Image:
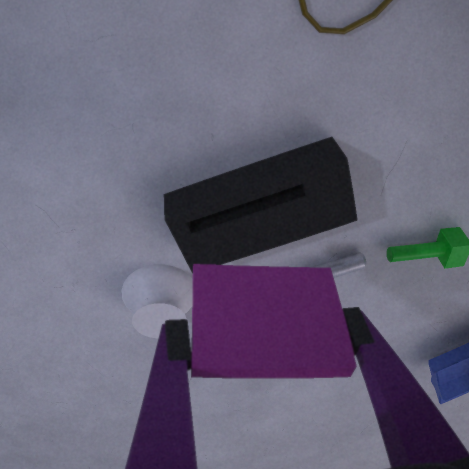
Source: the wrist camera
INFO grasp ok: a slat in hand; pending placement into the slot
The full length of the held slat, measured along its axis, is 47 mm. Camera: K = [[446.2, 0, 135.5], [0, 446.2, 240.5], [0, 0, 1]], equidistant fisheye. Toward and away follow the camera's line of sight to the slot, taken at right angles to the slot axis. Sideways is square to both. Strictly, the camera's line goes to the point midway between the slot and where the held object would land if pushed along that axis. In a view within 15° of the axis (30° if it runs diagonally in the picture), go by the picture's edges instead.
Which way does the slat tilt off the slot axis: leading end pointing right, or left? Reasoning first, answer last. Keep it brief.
Leading end at (262, 271)
30 mm back along its center line: (270, 332)
If it were straight, that would be at (276, 330)
The difference has a component of 6.0 px left
At about 2.83 px/mm, that's 6.0 / 2.83 = 2.1 mm
Its rear end leans asin(2.1 / 30) = 4° that way, so its leading end points right
=> right
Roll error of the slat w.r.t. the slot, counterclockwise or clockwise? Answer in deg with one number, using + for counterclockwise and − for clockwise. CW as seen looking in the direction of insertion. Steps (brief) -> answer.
Across its leading end, its midline runs from (192, 269) to (328, 273)
Matched to the slot, that would run from (196, 287) to (330, 253)
So it's rolled about 22° clockwise
=> -22
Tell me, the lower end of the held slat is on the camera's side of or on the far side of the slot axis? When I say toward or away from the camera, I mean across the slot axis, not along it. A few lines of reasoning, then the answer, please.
Leading end at (262, 271), slot at (246, 209)
Gap along the axis ≈ 37.4 mm
Pushed straight in, it lands at (247, 215)
Its miss has a component of 5.6 px away from the camera
Scale that way ≈ 1.73 px/mm
Offset = 5.6 / 1.73 = 3.2 mm
=> far side
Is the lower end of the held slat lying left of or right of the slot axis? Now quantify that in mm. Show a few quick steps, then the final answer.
Leading end at (262, 271), slot at (246, 209)
Gap along the axis ≈ 37.4 mm
Pushed straight in, it lands at (247, 215)
Its miss has a component of 0.2 px right
Scale that way ≈ 2.17 px/mm
Offset = 0.2 / 2.17 = 0.1 mm
=> right, 0.1 mm
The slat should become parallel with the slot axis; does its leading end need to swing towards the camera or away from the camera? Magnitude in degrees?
0°
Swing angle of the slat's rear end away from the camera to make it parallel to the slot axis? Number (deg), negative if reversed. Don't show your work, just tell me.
0
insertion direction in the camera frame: [0.03, -0.64, 0.77]
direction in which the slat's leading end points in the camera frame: [0.10, -0.66, 0.74]
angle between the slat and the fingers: 7°
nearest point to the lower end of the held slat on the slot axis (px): (261, 266)
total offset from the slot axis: 3.2 mm
